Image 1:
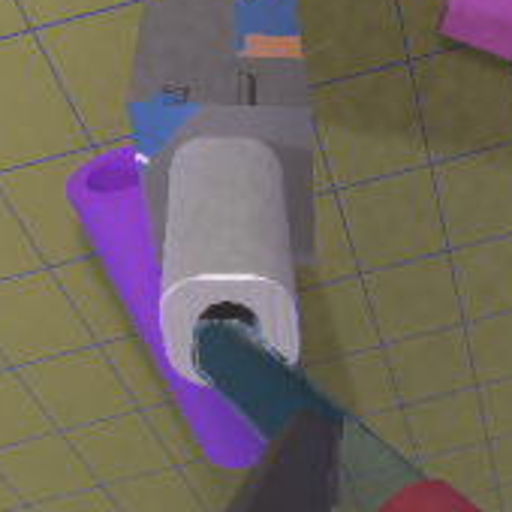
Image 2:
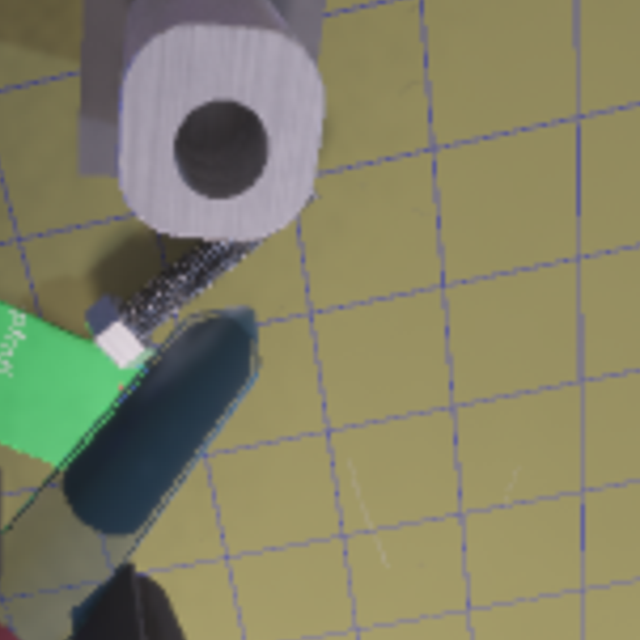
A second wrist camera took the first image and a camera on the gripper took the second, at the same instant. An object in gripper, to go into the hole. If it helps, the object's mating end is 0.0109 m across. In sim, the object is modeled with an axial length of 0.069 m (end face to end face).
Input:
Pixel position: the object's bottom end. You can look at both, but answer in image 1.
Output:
(200, 329)
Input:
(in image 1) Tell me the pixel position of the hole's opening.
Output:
(229, 328)
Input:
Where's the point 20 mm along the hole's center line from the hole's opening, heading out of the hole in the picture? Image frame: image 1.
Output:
(230, 396)
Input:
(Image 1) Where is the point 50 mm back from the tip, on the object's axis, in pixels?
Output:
(359, 477)
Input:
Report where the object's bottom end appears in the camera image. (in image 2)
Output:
(246, 315)
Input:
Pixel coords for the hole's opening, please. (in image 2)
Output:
(221, 150)
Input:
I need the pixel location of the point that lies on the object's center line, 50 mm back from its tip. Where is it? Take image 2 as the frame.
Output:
(45, 572)
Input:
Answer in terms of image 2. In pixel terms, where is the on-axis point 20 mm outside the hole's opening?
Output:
(231, 192)
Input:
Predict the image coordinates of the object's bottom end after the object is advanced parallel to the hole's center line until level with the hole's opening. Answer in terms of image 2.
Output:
(234, 262)
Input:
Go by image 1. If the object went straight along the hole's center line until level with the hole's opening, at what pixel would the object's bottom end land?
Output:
(202, 262)
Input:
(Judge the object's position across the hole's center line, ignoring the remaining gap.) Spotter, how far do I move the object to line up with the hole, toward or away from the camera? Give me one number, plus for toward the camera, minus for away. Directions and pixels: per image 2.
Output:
+14.4 mm
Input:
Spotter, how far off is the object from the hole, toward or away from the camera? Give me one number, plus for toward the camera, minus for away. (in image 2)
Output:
-14.4 mm
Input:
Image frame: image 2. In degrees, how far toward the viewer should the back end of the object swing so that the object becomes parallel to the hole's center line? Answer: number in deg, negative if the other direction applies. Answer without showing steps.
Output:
2
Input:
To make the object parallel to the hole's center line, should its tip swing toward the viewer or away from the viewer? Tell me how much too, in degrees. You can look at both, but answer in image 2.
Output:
away, 2 degrees
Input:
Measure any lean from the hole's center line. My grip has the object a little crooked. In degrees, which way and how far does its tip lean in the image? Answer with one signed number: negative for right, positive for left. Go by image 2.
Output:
-27°
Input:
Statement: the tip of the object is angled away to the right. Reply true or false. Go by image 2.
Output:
true
